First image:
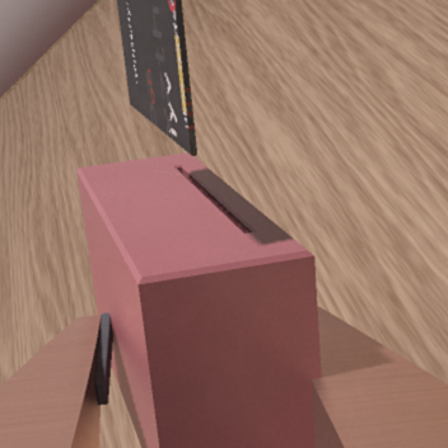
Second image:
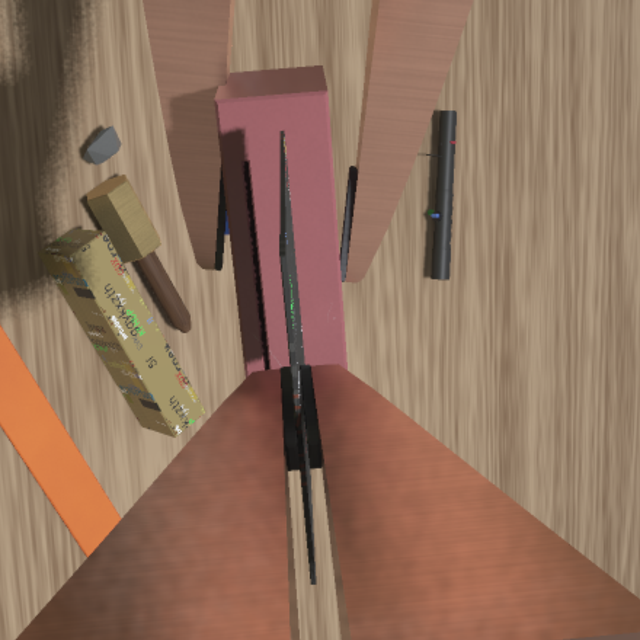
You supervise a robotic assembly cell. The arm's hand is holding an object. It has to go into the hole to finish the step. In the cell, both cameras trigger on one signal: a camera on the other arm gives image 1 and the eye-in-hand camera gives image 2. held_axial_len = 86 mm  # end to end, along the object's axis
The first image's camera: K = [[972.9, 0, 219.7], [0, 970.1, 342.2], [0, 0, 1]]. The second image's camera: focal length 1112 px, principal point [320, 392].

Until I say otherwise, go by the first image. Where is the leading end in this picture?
[158, 126]
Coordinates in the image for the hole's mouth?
[209, 194]
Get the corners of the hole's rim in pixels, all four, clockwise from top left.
[176, 167], [182, 166], [252, 229], [244, 230]
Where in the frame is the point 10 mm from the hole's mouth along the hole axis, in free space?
[203, 137]
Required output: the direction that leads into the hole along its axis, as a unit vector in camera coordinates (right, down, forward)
[0.09, 0.92, 0.38]
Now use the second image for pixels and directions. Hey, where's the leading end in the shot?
[293, 255]
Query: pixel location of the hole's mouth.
[257, 278]
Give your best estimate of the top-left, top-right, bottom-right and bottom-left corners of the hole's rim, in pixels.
[243, 167], [248, 166], [270, 380], [265, 380]
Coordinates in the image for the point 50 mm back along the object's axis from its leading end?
[296, 340]
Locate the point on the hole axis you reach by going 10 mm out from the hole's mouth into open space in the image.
[256, 292]
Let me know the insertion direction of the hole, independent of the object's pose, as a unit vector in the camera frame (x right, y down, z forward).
[-0.03, -0.41, 0.91]
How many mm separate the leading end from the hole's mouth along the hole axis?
14 mm
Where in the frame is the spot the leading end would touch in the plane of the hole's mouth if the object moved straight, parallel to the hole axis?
[292, 236]
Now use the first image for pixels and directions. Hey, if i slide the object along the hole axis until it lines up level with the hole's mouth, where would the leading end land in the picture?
[168, 213]
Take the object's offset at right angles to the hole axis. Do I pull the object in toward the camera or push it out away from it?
Push it out away from the camera, 11 mm.
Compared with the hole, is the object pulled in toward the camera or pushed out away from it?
Pulled in
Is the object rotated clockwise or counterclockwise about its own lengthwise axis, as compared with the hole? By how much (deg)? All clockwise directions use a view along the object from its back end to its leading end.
0°
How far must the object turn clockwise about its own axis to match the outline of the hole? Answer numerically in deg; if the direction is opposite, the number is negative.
0
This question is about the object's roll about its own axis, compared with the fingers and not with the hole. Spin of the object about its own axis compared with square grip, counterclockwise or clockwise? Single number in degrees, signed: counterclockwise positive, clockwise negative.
0
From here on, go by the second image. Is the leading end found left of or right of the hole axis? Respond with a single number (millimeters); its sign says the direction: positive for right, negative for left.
8
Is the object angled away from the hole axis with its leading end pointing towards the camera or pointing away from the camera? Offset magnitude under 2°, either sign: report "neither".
neither
